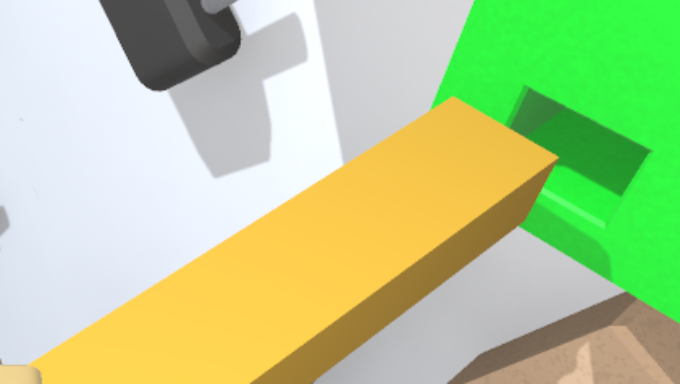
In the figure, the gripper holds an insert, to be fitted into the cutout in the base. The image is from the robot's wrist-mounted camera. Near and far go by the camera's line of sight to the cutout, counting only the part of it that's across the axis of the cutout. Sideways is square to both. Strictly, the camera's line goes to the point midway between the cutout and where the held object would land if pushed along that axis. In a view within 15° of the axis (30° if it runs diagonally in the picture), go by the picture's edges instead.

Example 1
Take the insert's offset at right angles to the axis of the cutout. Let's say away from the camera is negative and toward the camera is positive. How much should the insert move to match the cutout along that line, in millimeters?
+1.7 mm
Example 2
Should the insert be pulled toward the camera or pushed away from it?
pulled
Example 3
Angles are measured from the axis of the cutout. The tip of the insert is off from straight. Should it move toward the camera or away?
away
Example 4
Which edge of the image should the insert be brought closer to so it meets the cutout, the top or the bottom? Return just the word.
bottom
